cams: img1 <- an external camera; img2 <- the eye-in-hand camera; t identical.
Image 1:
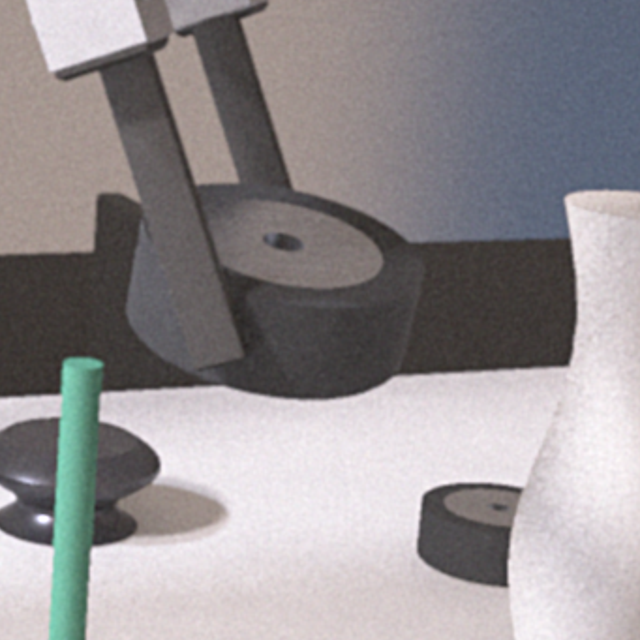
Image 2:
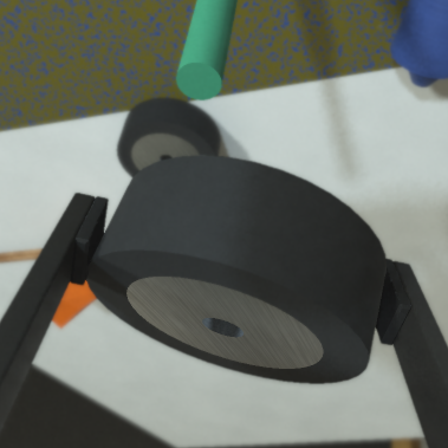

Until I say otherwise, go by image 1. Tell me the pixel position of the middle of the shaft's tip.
(83, 363)
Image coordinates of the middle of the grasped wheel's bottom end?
(263, 332)
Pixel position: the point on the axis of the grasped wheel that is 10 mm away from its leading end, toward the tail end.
(274, 284)
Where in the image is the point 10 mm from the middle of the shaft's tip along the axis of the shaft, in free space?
(86, 310)
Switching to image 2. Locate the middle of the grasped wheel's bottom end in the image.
(252, 240)
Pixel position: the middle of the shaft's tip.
(199, 82)
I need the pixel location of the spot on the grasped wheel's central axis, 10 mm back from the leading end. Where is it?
(237, 285)
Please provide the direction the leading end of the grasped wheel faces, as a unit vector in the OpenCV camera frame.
[0.29, -0.82, 0.49]
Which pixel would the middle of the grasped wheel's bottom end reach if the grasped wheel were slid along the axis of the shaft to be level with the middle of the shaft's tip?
(254, 216)
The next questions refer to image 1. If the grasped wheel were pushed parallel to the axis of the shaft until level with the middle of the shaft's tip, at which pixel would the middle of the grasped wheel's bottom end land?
(261, 363)
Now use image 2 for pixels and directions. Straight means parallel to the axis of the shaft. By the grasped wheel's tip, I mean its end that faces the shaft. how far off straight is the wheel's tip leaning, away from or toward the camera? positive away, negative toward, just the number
-8°
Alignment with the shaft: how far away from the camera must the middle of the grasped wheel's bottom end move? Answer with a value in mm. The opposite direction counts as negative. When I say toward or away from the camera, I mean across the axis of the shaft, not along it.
-30.8
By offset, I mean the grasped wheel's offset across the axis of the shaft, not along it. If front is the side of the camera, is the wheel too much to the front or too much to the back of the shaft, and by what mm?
Too much to the back, 30.8 mm.
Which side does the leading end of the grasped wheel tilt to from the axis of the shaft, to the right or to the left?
right
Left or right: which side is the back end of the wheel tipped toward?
Left
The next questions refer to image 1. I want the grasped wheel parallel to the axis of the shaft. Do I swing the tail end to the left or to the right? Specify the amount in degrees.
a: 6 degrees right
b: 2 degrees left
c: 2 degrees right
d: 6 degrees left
d
